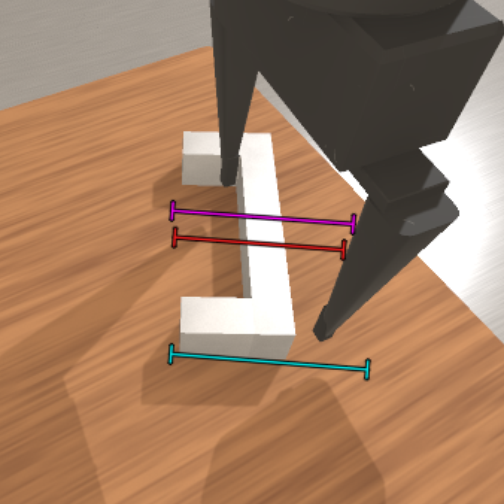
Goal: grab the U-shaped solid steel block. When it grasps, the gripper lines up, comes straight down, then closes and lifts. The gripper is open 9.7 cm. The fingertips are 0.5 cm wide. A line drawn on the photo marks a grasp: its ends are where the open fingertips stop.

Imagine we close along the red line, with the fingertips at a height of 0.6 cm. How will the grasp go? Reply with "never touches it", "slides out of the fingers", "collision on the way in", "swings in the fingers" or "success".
success
